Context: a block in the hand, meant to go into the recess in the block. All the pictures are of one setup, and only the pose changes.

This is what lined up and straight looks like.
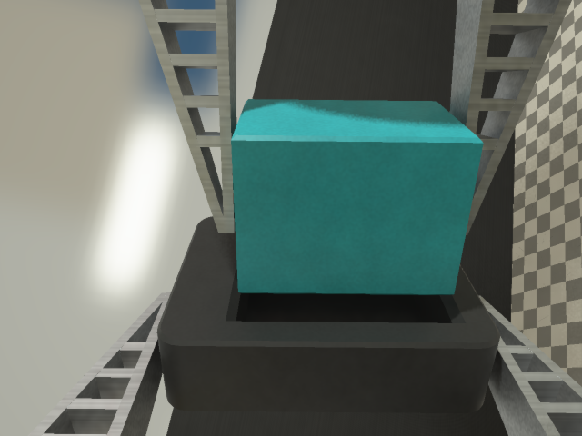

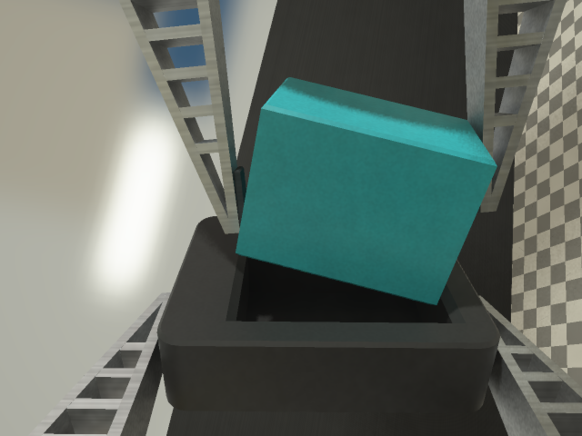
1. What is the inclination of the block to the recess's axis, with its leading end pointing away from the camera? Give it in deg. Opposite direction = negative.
0.4

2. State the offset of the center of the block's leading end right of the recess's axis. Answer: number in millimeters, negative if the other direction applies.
-0.5

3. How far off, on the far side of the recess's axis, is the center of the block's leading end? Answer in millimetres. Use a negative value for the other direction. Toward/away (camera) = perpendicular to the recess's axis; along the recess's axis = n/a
5.2
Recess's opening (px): (338,275)
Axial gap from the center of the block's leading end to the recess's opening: 5.4 mm

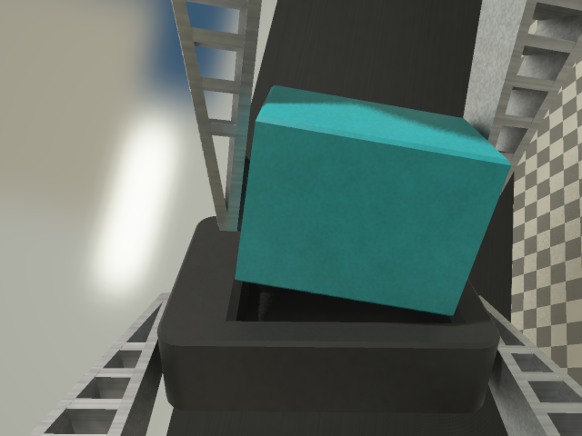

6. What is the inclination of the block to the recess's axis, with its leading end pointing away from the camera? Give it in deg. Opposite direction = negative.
-1.1

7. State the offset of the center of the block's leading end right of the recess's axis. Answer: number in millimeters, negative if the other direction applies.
0.4

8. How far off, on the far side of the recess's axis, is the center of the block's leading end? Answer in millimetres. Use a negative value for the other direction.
-2.9
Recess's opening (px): (338,275)
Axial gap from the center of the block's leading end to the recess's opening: 5.9 mm

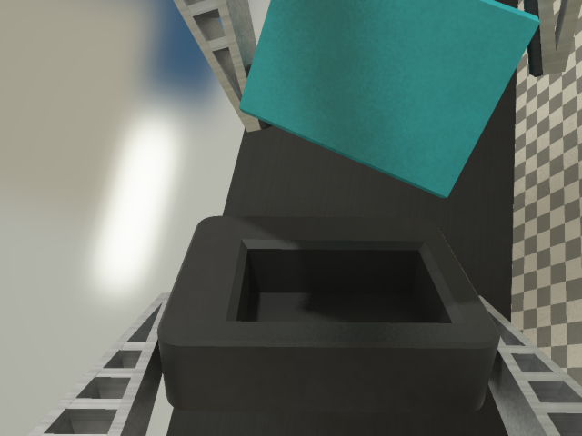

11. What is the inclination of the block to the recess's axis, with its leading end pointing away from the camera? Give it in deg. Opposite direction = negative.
-3.0

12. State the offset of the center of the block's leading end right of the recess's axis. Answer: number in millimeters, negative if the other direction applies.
1.0

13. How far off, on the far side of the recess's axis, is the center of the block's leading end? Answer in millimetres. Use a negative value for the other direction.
8.0
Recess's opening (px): (338,275)
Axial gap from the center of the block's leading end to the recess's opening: 33.8 mm

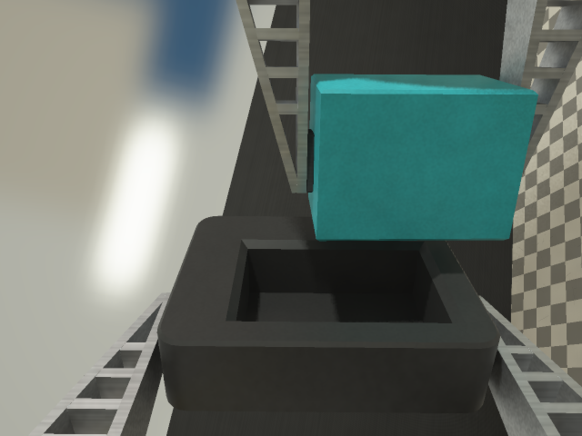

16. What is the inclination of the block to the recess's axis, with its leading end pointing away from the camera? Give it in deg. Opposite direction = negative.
-3.8

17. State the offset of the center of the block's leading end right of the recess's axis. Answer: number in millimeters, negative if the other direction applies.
14.2

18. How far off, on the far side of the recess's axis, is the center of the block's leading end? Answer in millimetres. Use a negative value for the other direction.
18.7
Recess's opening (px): (338,275)
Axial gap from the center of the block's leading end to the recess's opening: 9.3 mm

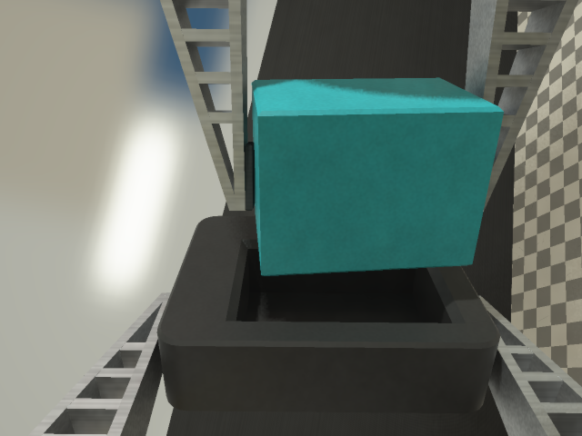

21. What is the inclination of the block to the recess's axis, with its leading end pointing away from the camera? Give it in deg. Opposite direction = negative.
0.0

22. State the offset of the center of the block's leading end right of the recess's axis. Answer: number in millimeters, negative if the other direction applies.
3.0

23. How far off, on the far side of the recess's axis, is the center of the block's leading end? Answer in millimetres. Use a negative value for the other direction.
2.8
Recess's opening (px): (338,275)
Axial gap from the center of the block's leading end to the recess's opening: 9.8 mm

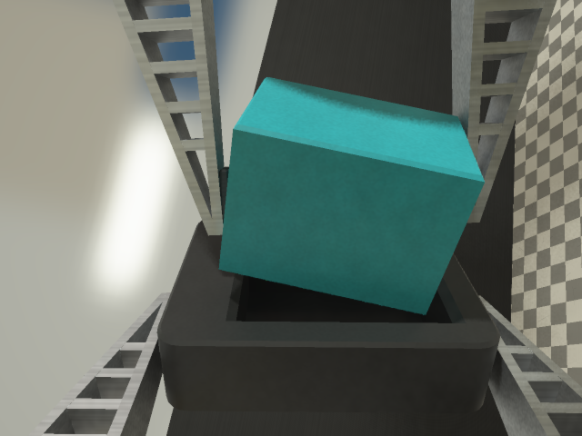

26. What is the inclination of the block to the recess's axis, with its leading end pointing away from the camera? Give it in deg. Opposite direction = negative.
6.7

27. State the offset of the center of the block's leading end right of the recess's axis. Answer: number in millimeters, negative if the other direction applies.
-3.4

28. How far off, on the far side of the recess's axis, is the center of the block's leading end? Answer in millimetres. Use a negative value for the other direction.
1.6
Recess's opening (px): (338,275)
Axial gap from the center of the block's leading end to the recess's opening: 5.7 mm

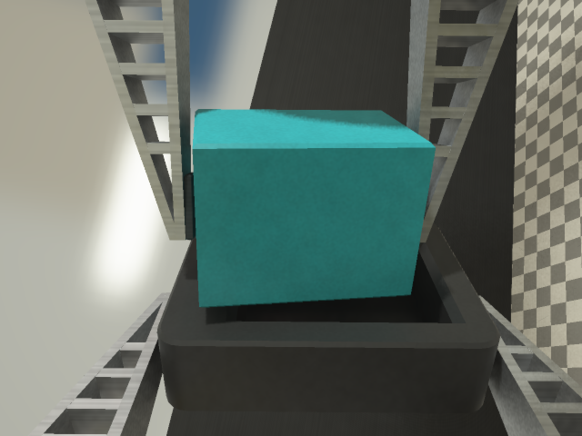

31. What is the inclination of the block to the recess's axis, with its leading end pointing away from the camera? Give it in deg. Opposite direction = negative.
-2.3

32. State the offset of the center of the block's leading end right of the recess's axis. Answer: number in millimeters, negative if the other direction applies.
-10.9

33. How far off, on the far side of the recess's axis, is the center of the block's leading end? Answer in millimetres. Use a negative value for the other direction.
-1.6
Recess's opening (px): (338,275)
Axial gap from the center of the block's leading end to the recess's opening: 3.0 mm
